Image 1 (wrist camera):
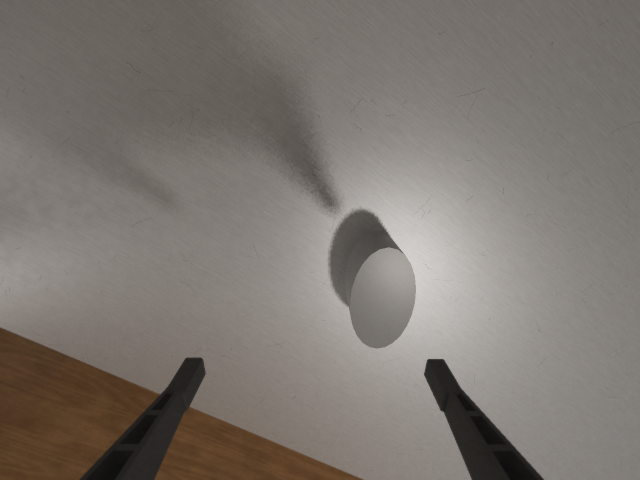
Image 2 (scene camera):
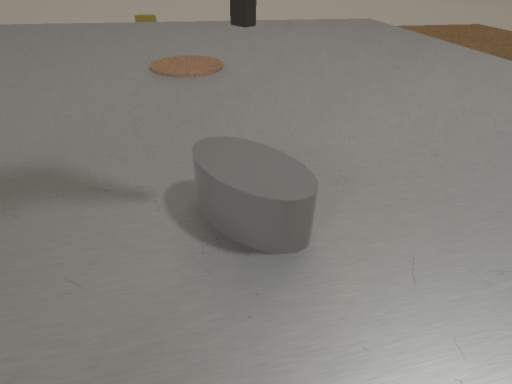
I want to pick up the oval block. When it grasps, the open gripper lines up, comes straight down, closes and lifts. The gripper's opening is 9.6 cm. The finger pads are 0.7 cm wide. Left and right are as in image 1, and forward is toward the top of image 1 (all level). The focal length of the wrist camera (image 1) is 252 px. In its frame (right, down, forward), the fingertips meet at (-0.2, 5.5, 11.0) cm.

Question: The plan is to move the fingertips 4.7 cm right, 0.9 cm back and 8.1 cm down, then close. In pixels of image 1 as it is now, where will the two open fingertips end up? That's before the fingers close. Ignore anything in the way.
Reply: (314, 286) and (441, 287)

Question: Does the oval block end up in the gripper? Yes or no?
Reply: Yes

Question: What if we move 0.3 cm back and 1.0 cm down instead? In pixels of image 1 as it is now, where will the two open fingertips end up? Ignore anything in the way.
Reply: (214, 353) and (415, 355)

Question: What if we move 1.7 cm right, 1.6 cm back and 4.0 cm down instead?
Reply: (264, 332) and (422, 333)
